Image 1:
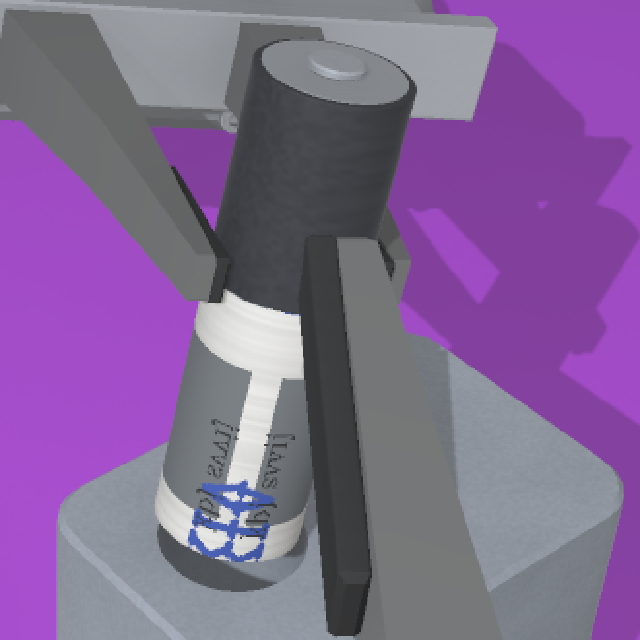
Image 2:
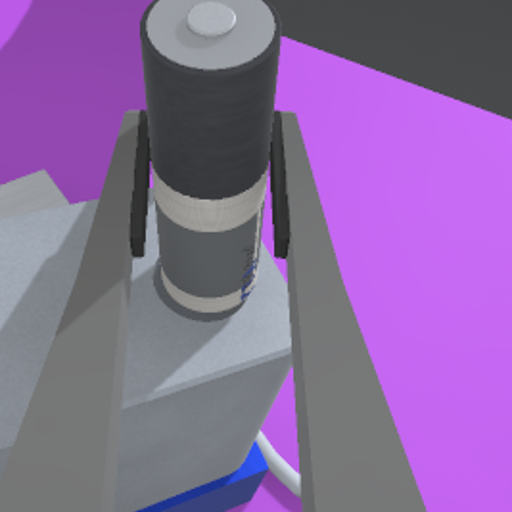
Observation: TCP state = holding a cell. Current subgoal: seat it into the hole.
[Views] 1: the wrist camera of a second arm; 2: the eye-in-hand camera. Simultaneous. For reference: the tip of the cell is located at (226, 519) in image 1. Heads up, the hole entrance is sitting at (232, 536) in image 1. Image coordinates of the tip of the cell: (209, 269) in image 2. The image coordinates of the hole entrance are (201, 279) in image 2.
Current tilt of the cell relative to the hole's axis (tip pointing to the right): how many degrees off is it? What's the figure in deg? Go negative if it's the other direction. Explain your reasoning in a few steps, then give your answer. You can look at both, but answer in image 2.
Tip at (209, 269)
50 mm back along its center line: (210, 115)
If it were straight, that would be at (262, 97)
The difference has a component of 43.8 px to the left
At about 5.88 px/mm, that's 43.8 / 5.88 = 7.4 mm
Its top leans asin(7.4 / 50) = 9° that way, so its tip points to the right
So: 9
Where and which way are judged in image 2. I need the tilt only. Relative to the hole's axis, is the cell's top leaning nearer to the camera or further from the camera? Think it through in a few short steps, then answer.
Tip at (209, 269)
50 mm back along its center line: (210, 115)
If it were straight, that would be at (262, 97)
The difference has a component of 27.1 px nearer to the camera
At about 3.76 px/mm, that's 27.1 / 3.76 = 7.2 mm
Its top leans asin(7.2 / 50) = 8° that way, so its tip points further from the camera
So: nearer
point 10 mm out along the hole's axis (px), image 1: (236, 485)
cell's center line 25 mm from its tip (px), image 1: (262, 371)
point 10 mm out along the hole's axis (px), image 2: (209, 251)
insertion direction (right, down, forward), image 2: [-0.18, 0.71, 0.68]
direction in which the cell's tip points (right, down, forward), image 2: [0.00, 0.65, 0.76]
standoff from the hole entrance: 3.7 mm
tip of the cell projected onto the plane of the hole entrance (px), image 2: (206, 279)
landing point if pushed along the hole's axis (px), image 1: (225, 537)
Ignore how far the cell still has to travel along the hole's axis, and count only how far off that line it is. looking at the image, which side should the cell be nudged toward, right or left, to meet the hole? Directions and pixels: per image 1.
right
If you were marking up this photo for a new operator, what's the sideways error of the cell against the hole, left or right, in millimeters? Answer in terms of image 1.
Left, 1.0 mm
